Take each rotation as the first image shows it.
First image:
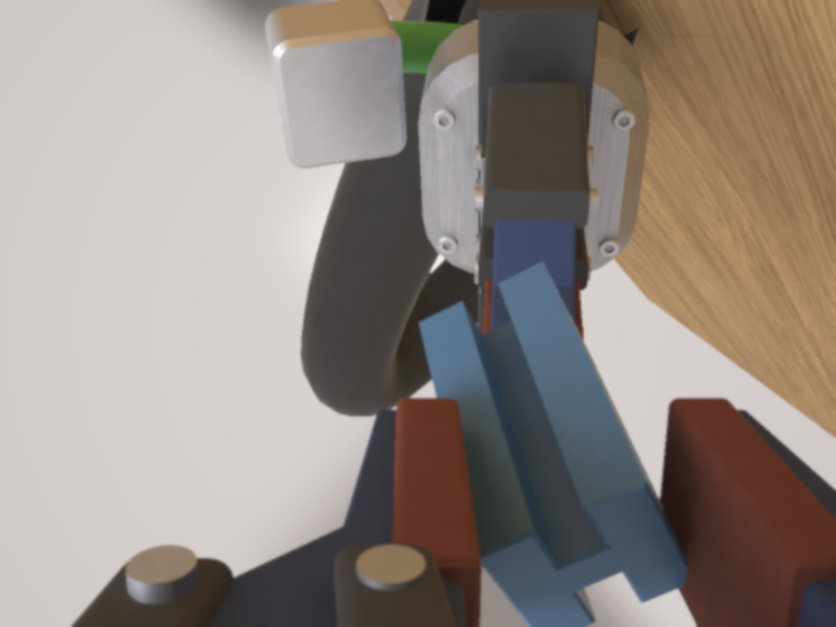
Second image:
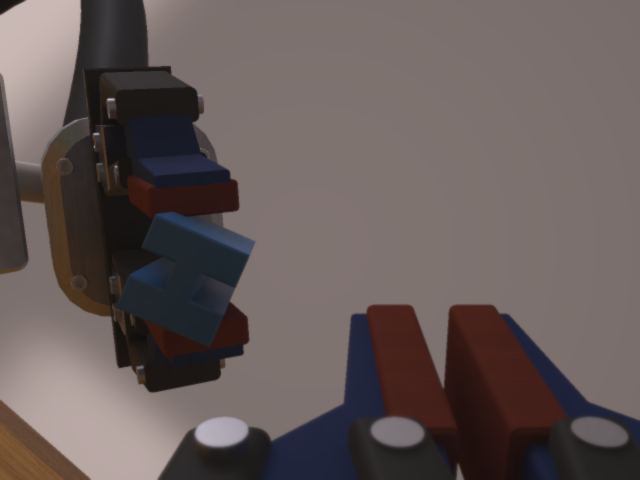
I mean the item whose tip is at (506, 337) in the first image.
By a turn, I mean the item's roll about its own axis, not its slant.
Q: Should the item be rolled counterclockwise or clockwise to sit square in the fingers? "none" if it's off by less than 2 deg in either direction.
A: Clockwise

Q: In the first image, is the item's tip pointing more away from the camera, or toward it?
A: Away
